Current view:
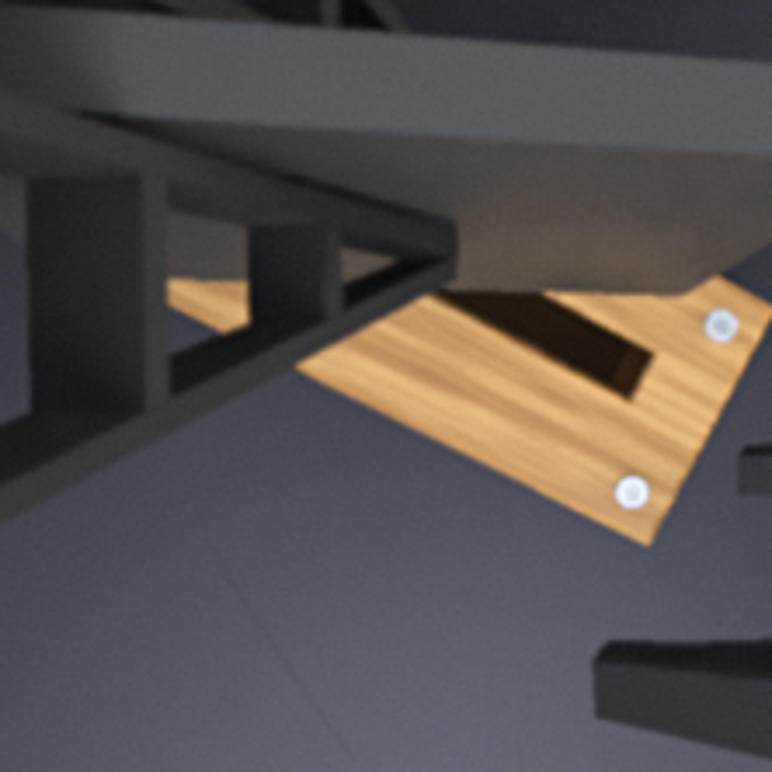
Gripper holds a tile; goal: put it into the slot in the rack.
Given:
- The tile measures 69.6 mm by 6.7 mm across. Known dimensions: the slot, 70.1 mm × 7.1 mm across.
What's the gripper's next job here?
Swing the tile's back end 4 degrees left and 7 degrees down in the image, pivoting on its leading end. Turn it 27 degrees clockwise, as seen from its back end. Shift the tile 2 mm up in the image. Then push it straight in.
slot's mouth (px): (390, 242)
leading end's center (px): (389, 259)
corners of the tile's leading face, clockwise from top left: (64, 216), (681, 243), (682, 297), (65, 276)
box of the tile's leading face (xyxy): [64, 216, 682, 297]
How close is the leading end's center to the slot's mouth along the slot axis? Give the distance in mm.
Unclear when looking along the axis: roughly 0 to 19 mm. A side view would settle it.
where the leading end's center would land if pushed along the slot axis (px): (394, 260)
